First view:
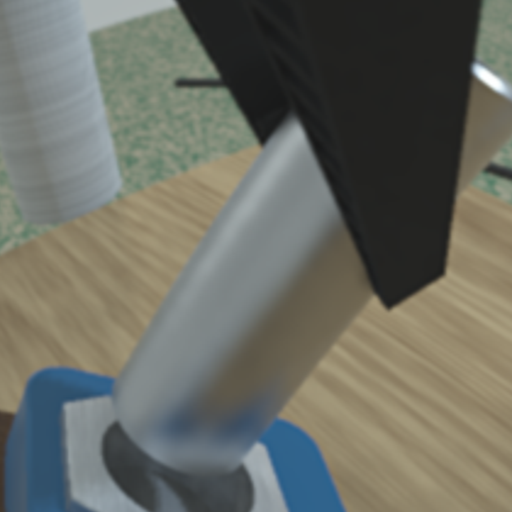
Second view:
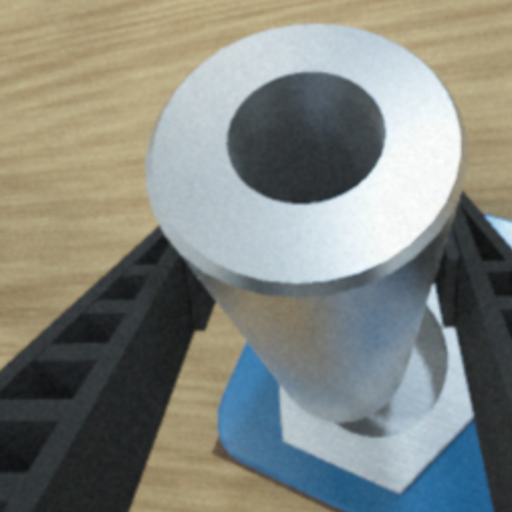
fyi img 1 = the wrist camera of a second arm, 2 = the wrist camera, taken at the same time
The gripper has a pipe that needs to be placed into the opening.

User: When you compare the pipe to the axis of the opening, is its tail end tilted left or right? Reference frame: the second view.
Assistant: Right

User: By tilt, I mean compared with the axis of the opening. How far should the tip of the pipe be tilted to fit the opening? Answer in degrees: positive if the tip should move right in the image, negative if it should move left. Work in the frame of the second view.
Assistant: +6°

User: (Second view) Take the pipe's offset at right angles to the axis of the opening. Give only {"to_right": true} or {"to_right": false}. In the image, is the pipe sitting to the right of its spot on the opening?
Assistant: {"to_right": false}

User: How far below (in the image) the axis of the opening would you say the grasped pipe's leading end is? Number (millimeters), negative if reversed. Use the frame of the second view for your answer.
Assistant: -1

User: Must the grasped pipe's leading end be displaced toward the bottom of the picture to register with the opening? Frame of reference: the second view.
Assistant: Yes

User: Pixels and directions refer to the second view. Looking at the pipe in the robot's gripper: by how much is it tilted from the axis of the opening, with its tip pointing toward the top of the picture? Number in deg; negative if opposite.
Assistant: -2

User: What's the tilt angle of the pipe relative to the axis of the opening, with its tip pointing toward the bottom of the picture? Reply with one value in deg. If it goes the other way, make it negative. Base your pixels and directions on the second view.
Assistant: +2
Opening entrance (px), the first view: [180, 468]
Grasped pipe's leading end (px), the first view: [180, 418]
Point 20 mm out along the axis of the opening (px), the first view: [218, 396]
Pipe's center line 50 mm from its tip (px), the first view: [309, 236]
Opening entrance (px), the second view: [375, 354]
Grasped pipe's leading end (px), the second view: [341, 345]
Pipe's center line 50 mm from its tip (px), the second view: [330, 276]
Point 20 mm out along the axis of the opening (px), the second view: [367, 337]
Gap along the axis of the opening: 8 mm
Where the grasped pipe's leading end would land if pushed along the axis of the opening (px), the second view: [346, 351]
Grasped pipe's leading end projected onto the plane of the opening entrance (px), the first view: [167, 443]
